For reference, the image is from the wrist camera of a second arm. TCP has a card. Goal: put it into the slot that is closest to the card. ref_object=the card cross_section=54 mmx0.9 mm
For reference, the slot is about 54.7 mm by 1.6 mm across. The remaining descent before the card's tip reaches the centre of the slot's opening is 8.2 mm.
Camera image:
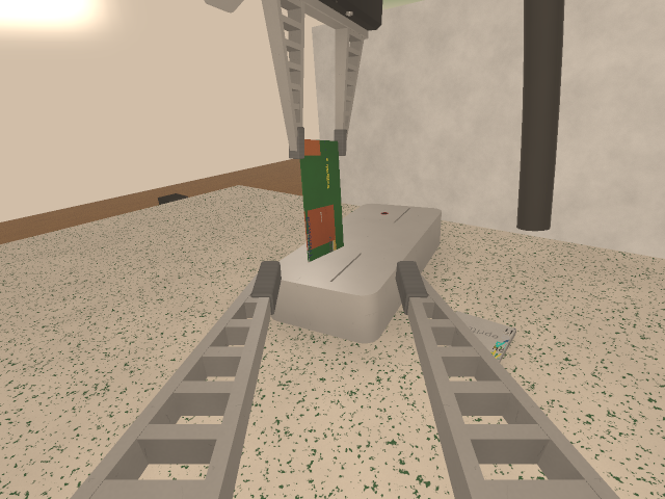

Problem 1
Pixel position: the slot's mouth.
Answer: [347, 266]
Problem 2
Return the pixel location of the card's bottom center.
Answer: [327, 253]
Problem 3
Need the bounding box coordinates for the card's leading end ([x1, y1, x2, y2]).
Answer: [309, 246, 343, 261]
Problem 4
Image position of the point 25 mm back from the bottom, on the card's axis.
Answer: [325, 222]
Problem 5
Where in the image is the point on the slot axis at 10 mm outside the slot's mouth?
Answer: [346, 254]
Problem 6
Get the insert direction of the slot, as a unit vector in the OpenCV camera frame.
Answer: [0.06, 0.92, 0.38]
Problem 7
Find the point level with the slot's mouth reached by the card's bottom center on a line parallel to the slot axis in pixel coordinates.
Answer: [328, 263]
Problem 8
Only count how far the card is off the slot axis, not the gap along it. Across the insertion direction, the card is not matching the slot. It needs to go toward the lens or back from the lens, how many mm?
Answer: Toward the lens, 8 mm.
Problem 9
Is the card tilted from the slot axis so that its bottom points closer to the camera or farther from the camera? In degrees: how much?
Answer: 10 degrees closer
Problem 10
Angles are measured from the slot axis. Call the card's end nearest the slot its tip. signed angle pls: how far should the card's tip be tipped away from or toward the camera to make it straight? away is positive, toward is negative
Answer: +10°
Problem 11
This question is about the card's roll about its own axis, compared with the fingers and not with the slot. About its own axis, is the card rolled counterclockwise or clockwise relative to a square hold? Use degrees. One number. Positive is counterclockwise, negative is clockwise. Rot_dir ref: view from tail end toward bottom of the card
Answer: 0
